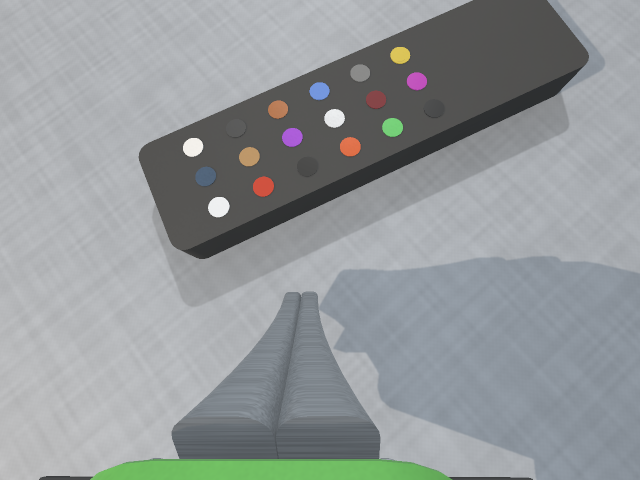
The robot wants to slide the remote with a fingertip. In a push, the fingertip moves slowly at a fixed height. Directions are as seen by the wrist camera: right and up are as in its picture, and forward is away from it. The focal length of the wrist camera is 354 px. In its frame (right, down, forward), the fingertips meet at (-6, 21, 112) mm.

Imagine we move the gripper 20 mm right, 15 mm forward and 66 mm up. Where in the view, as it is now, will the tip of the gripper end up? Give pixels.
(359, 113)

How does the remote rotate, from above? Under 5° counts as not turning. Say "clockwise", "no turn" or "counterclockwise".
clockwise
